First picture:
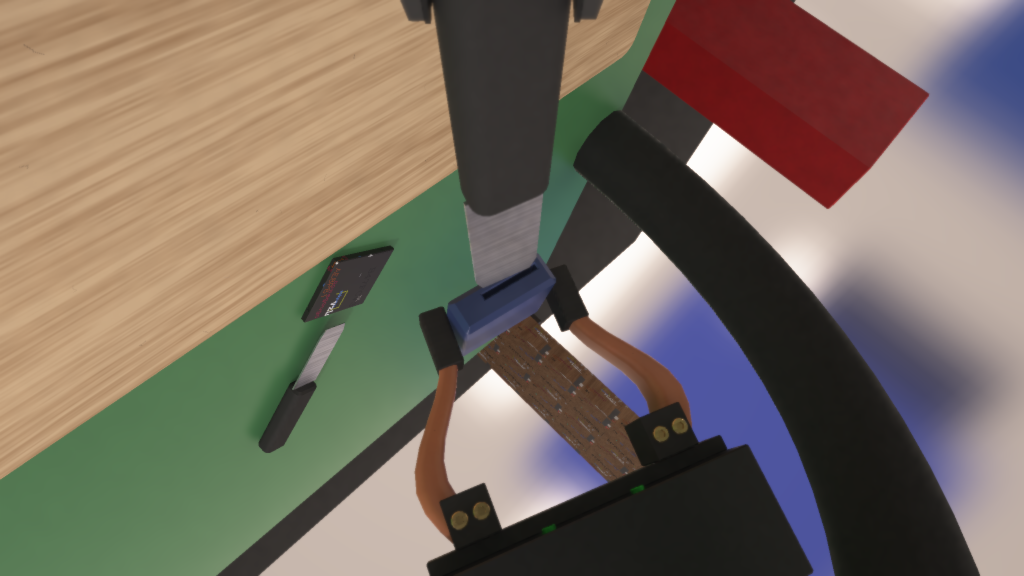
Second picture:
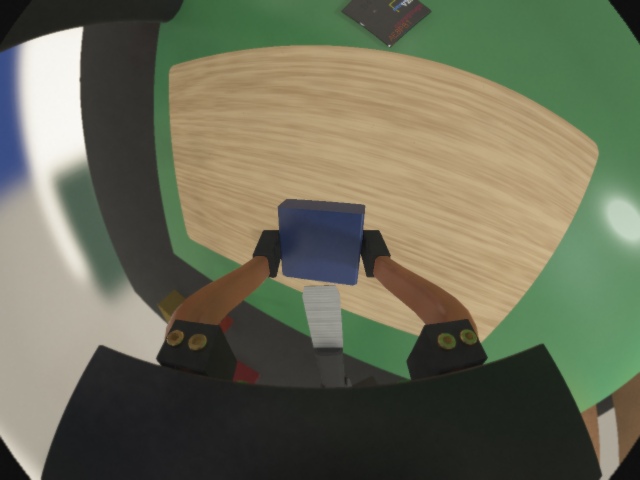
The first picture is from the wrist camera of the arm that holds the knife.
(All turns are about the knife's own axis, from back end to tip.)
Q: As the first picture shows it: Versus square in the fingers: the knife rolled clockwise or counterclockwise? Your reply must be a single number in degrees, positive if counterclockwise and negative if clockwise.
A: 25
